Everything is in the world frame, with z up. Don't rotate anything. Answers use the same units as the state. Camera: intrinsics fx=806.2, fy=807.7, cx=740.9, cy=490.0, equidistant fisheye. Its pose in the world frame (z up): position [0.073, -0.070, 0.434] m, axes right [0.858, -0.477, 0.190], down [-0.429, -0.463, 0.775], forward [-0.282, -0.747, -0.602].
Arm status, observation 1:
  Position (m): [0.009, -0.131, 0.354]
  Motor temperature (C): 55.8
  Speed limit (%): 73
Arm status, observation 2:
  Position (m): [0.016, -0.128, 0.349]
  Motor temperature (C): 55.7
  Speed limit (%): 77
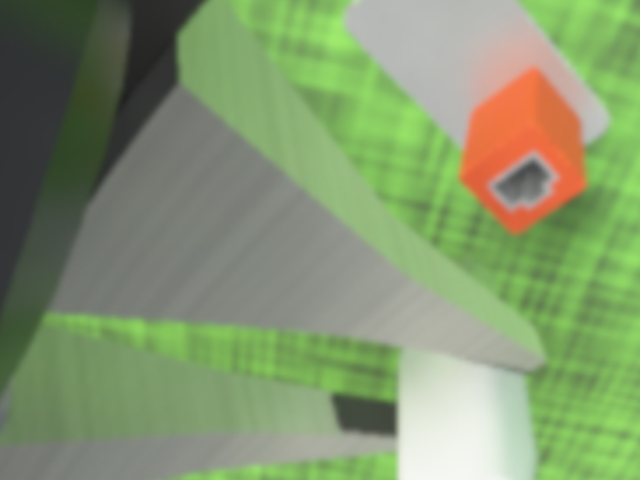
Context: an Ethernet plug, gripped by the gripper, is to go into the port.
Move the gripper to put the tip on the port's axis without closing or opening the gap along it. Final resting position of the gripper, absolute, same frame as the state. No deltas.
[0.015, -0.145, 0.349]
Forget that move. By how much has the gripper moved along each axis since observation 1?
[0.007, 0.003, -0.005]
